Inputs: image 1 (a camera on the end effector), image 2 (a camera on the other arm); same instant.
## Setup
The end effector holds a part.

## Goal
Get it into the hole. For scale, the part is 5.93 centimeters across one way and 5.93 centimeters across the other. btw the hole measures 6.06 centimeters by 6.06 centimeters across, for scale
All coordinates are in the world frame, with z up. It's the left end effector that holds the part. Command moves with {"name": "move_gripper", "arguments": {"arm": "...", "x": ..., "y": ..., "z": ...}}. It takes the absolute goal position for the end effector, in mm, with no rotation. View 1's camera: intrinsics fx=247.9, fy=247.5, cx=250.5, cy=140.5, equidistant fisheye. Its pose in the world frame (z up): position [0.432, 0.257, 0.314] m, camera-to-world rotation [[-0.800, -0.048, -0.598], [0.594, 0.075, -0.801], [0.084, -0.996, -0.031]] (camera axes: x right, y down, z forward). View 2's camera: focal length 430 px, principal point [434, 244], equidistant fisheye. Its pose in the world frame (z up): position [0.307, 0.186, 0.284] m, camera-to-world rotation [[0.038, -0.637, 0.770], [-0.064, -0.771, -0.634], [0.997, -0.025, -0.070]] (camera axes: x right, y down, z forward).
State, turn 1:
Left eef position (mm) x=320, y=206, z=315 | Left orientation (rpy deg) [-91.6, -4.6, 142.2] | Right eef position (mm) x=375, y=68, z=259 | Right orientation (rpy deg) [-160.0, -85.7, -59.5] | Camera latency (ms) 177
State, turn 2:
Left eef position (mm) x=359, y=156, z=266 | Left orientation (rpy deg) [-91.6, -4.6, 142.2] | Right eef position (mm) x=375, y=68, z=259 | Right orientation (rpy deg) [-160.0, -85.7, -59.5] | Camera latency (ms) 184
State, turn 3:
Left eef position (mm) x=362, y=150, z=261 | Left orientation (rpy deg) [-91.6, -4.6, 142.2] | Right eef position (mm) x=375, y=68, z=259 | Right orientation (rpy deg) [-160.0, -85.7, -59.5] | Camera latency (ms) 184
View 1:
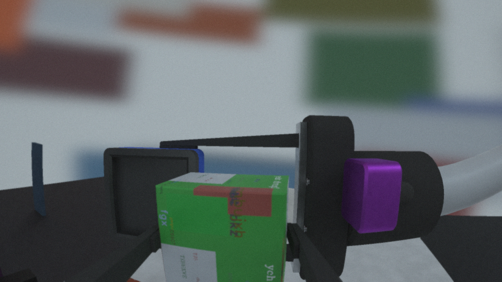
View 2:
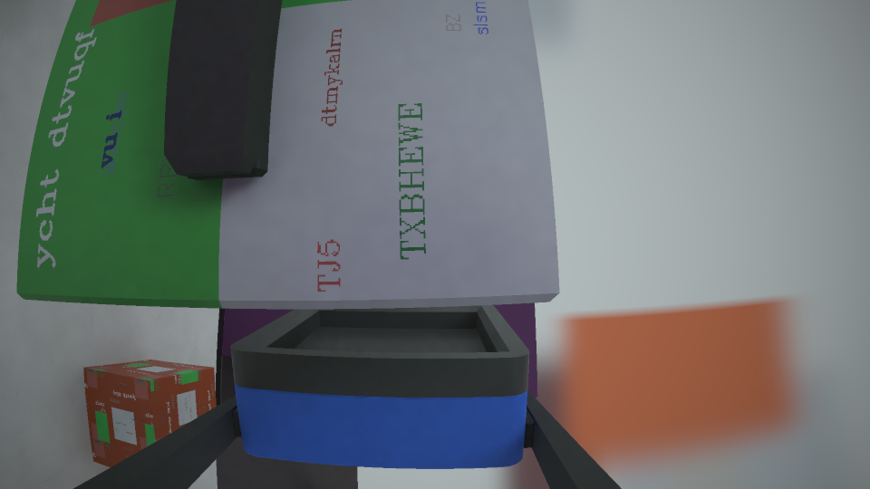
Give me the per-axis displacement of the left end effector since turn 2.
x=3, y=-6, z=-5
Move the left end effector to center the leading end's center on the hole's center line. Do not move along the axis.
{"name": "move_gripper", "arguments": {"arm": "left", "x": 416, "y": 108, "z": 262}}
